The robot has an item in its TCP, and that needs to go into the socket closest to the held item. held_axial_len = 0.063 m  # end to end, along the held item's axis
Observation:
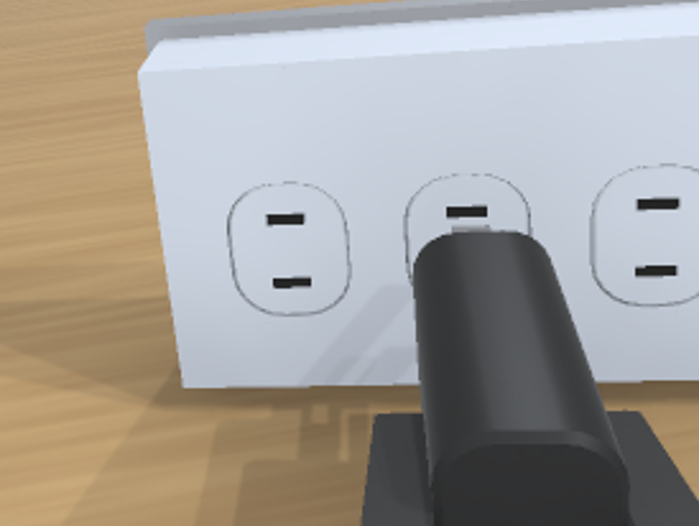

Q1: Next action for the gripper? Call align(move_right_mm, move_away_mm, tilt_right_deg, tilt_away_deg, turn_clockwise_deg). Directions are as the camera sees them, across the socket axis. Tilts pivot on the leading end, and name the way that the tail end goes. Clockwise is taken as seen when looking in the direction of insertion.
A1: align(0.0, 0.2, 0, 0, 0)
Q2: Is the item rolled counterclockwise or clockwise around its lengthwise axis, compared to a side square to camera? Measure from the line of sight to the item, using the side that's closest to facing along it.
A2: clockwise
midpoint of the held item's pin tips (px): [471, 262]
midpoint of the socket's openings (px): [467, 244]
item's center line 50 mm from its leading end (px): [514, 468]
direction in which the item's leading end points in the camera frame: [0.13, -0.32, 0.94]
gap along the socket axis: 7 mm
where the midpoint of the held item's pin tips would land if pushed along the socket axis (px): [467, 244]
